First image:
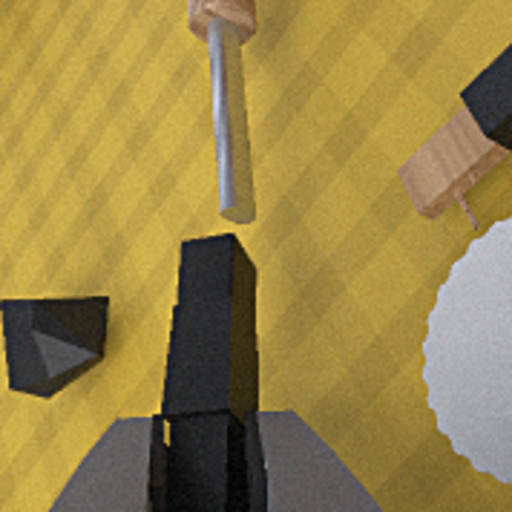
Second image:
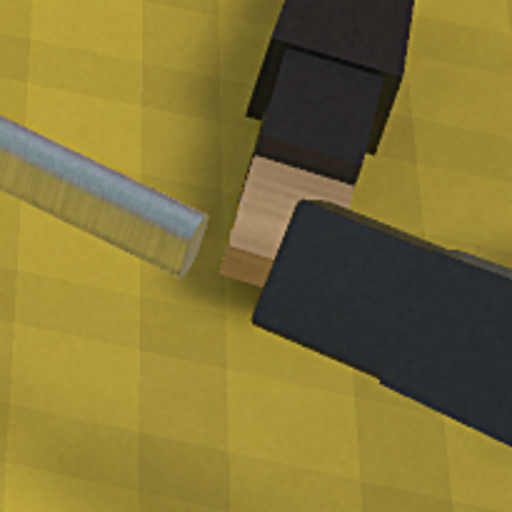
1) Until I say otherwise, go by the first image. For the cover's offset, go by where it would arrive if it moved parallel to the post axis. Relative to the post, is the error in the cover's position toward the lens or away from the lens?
Toward the lens
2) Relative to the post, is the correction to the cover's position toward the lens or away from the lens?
Away from the lens
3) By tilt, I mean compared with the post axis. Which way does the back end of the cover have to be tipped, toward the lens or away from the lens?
Away from the lens
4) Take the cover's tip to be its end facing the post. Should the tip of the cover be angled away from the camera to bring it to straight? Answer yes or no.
no
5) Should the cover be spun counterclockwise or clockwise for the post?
Counterclockwise
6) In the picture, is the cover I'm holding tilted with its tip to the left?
No
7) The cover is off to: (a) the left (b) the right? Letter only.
a
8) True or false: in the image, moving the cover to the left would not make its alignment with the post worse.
False
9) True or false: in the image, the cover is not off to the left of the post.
False
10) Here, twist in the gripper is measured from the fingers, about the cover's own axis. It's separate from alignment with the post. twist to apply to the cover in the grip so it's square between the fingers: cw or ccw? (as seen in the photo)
cw
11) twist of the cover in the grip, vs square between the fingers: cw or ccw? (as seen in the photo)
ccw
